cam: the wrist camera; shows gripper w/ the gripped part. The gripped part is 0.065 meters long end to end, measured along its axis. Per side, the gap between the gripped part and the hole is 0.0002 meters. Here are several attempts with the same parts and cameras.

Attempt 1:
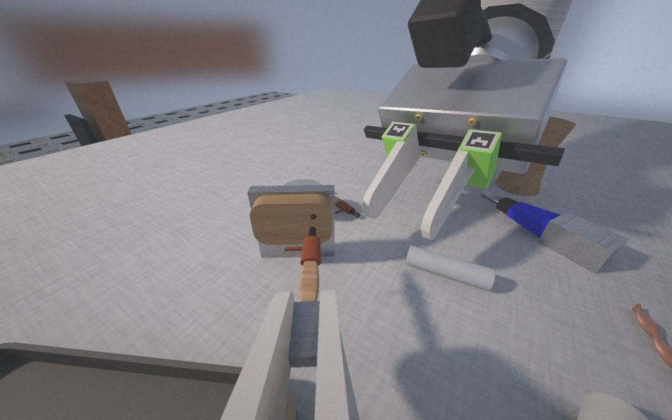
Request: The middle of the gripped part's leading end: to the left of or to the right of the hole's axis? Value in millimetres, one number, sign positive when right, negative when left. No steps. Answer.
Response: 0

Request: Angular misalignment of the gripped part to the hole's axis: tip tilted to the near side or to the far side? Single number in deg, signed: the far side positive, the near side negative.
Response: 0

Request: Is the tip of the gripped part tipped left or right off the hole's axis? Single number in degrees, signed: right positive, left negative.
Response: 0

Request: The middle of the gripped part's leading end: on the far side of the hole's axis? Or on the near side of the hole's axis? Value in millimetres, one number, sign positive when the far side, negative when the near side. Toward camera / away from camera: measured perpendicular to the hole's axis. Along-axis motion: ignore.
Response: 0

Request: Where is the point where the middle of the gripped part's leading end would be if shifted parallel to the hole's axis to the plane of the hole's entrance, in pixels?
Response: x=313, y=216

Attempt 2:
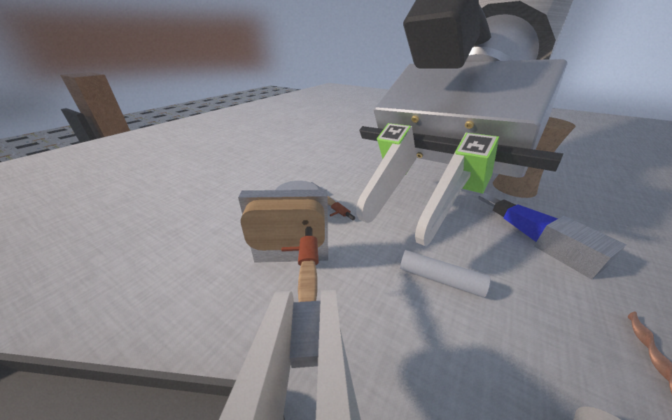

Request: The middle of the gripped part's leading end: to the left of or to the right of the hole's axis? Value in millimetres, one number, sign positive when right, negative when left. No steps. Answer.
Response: 2

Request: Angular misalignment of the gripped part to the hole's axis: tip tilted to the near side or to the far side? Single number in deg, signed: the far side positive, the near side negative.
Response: 1

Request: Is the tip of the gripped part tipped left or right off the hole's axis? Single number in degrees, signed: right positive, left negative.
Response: -2

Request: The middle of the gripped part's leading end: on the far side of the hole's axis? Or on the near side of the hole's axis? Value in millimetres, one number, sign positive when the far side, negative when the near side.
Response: -2

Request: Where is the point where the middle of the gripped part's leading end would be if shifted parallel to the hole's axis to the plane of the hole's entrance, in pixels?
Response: x=309, y=220

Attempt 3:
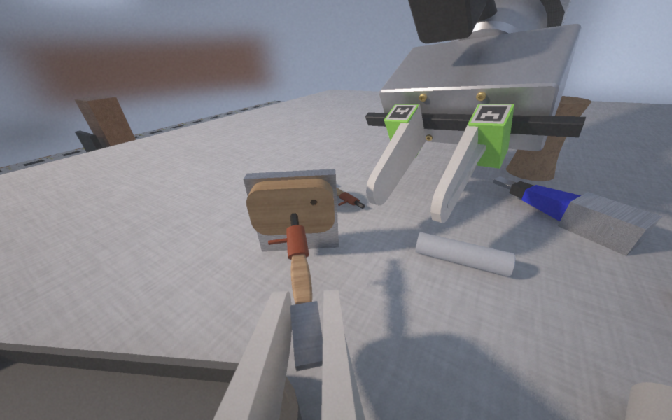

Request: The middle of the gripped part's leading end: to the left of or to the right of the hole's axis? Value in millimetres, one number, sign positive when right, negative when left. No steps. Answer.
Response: -9

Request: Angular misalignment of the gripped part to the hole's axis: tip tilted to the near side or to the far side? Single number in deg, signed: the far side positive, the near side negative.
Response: -12

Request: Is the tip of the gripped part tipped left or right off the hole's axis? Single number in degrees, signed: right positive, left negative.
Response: -11

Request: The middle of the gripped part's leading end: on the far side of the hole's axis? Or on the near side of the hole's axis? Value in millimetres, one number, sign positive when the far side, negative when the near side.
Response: 3

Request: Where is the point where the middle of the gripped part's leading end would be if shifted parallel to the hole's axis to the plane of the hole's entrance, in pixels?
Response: x=295, y=205

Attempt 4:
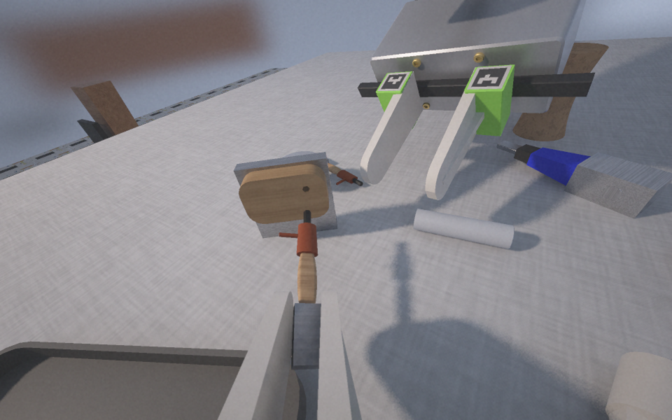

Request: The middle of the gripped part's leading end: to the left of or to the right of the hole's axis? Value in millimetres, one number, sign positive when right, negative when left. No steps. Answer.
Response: 1

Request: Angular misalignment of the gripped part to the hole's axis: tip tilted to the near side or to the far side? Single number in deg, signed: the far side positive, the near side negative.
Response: -9

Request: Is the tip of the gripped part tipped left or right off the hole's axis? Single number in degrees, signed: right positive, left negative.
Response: -2

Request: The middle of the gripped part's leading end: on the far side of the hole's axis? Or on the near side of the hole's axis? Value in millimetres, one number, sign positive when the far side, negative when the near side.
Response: 5

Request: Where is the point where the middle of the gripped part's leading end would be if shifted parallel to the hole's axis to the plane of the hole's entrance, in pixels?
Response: x=308, y=197

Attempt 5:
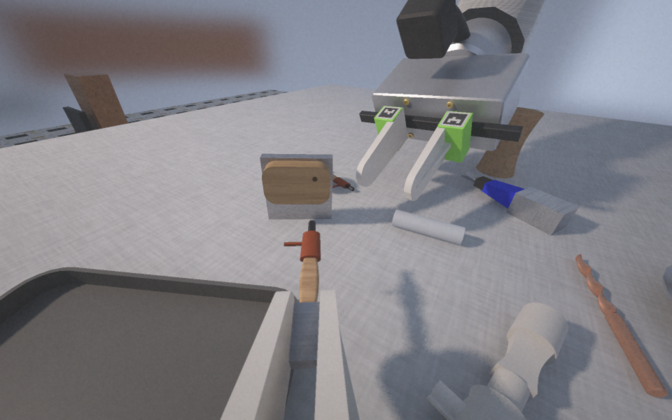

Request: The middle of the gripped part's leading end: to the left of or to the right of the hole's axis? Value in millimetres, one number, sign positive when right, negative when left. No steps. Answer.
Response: 0

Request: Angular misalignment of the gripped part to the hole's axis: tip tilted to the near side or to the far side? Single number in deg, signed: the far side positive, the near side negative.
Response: -6

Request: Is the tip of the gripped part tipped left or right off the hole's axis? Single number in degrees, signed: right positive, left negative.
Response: -1

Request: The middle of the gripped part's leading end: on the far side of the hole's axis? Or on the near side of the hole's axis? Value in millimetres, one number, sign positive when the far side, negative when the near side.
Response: 0

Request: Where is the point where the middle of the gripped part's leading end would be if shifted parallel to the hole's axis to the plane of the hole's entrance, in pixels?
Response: x=314, y=179
